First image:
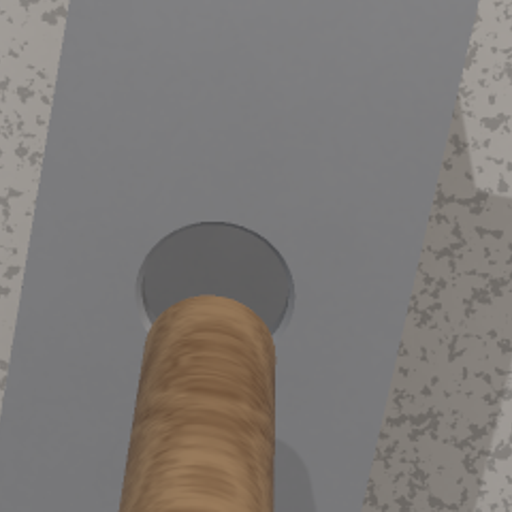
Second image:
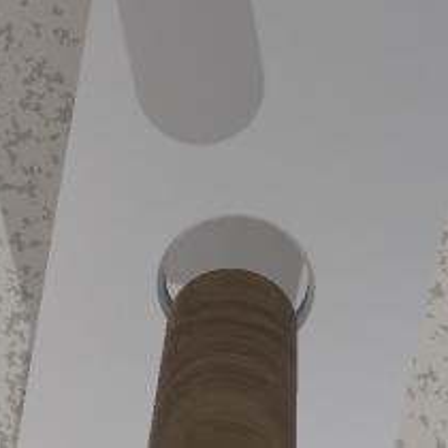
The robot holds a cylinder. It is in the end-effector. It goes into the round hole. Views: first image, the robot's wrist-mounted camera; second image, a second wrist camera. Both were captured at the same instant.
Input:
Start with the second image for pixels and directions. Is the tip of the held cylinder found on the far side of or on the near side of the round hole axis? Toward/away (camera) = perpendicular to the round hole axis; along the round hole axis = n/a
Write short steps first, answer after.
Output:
The second image: leading end at [232, 327], round hole at [235, 286]
The first image: leading end at [209, 355], round hole at [214, 295]
Let g be the gap along the axis, d the offset away from the second image's camera, and s the offset to the right in the second image
s ≈ 0.0 mm
In the second image it looks 3.2 mm out along the axis: 0.46 g + 0.89 d = 3.2
In the first image it looks 4.7 mm out along the axis: 0.45 g - 0.89 d + 0.01 s = 4.7
Solving: g = 8.7 mm, d = -0.9 mm
Answer: near side
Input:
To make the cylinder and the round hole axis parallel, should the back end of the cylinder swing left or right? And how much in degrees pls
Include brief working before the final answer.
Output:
Leading end at [232, 327]
10 mm back along its center line: [226, 395]
If it were straight, that would be at [227, 394]
The difference has a component of 0.5 px left
At about 13.59 px/mm, that's 0.5 / 13.59 = 0.0 mm
Its back end leans asin(0.0 / 10) = 0° that way
Answer: 0°
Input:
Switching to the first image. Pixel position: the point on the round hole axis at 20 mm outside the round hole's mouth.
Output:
[203, 420]
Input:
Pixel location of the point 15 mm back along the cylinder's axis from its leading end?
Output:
[201, 457]
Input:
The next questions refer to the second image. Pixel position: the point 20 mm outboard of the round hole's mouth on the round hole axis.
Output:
[225, 415]
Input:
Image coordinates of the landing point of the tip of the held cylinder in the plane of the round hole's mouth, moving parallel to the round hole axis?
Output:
[236, 276]
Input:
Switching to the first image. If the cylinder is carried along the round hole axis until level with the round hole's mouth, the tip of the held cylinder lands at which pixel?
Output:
[214, 304]
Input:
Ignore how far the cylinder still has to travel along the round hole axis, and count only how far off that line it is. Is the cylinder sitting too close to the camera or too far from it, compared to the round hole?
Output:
Too far
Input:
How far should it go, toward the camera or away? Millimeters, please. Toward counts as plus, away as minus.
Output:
+0.9 mm
